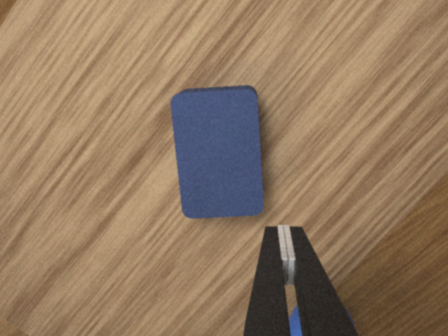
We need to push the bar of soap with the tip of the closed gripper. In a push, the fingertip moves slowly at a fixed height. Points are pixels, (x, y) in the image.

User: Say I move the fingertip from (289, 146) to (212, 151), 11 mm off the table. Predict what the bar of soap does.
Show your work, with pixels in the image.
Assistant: In the image, it goes mostly left.
The center of mass is at (220, 151).
The push's line passes through the center of mass.
Pushing left, through the center of mass, slides it with almost no turn.
Answer: It slides along with almost no turn.
